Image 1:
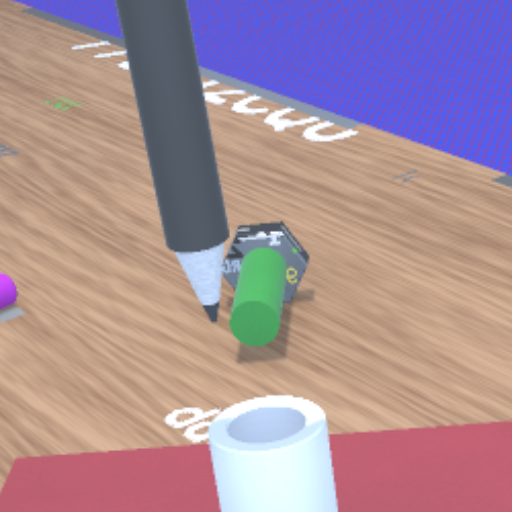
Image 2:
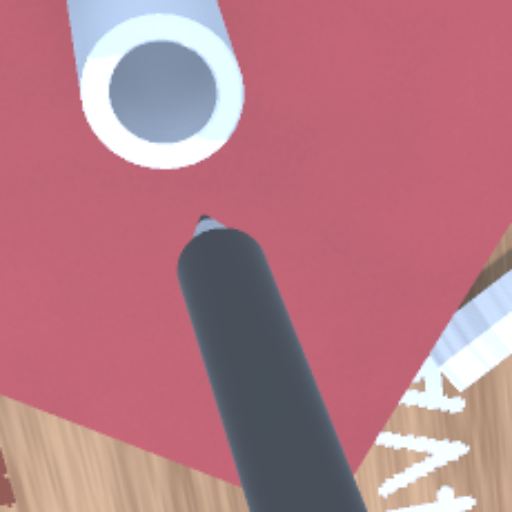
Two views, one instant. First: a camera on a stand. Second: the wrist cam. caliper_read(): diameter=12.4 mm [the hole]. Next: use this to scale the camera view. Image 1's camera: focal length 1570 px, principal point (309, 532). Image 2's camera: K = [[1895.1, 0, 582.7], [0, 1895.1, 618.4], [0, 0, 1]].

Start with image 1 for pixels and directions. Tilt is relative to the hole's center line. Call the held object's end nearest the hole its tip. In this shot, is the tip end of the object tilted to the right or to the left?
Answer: It's tilted to the right.
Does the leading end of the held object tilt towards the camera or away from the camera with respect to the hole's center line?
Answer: Away
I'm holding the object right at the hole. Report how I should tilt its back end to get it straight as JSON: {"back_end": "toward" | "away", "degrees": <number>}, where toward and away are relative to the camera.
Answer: {"back_end": "away", "degrees": 2}
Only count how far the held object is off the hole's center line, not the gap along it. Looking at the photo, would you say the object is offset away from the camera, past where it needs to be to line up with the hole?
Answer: Yes
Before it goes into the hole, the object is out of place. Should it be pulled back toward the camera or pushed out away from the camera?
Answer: Pulled back
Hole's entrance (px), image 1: (266, 422)
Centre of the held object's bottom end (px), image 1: (214, 321)
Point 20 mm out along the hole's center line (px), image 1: (248, 305)
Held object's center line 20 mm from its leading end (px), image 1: (190, 200)
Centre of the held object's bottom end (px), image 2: (204, 218)
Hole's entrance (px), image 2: (163, 94)
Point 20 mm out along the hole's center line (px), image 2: (179, 162)
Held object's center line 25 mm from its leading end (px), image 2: (238, 314)
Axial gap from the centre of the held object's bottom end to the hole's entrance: 15.1 mm
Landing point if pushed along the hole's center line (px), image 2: (191, 166)
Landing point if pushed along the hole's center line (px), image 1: (228, 406)
